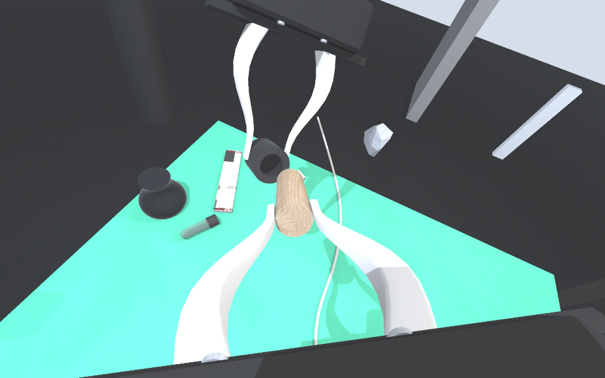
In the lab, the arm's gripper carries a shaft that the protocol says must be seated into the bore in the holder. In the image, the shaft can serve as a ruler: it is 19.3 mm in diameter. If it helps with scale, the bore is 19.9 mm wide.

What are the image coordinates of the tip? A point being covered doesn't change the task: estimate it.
[290, 181]
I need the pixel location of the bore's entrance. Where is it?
[271, 165]
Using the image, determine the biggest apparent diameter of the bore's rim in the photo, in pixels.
24 px
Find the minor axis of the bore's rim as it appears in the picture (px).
22 px
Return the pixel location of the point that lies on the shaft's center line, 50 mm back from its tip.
[293, 209]
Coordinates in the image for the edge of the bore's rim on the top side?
[271, 154]
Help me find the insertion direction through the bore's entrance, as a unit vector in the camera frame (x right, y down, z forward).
[-0.42, -0.40, 0.81]
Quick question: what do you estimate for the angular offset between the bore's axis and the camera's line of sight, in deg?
27 degrees
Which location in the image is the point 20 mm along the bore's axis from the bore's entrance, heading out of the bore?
[280, 174]
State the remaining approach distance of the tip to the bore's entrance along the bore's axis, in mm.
29 mm
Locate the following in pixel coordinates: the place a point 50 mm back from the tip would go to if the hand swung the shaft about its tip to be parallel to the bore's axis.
[323, 214]
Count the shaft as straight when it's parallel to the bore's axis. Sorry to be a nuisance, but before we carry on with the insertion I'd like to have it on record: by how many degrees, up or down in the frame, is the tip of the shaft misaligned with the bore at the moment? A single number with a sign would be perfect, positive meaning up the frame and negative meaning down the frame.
-7°
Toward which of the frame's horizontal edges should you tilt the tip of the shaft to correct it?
Toward the top edge
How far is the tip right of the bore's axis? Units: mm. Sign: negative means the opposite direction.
4
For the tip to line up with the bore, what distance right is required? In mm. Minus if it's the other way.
-4
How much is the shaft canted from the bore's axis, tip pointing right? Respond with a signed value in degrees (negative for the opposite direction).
20
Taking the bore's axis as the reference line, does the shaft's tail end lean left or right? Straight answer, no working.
left
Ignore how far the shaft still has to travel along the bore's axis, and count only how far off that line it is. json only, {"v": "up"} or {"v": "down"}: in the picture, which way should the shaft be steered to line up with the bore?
{"v": "up"}
